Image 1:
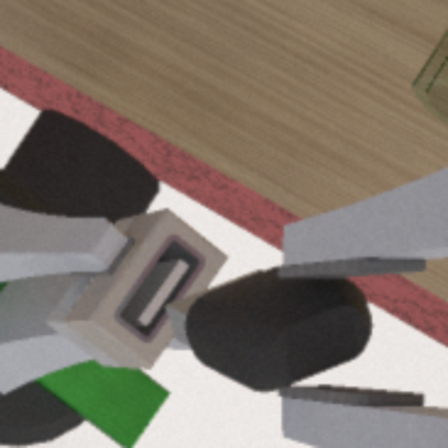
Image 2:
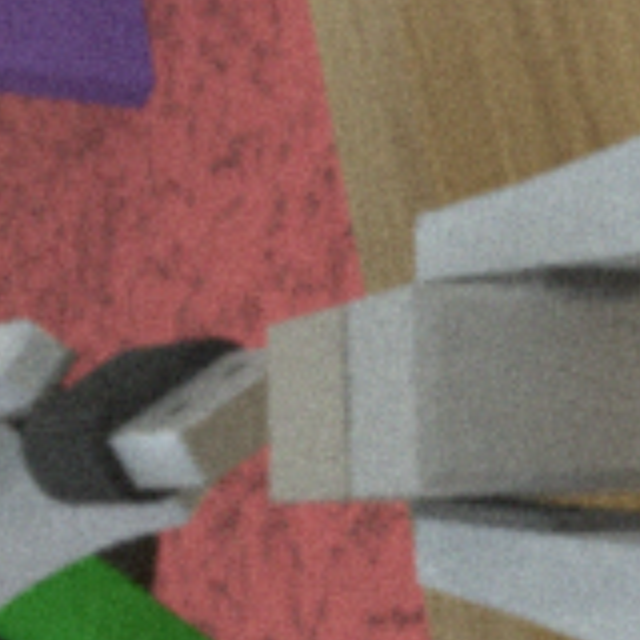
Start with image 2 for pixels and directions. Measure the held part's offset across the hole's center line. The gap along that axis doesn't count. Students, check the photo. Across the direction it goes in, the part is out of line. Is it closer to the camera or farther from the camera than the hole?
Closer
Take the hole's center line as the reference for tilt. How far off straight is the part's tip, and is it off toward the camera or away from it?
7°, away from the camera
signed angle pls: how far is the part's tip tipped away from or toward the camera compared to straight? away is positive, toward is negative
+7°
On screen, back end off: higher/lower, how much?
Higher, 3°
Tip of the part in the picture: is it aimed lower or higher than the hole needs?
lower
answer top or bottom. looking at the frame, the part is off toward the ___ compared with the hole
top
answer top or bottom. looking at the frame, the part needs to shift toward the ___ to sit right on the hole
bottom
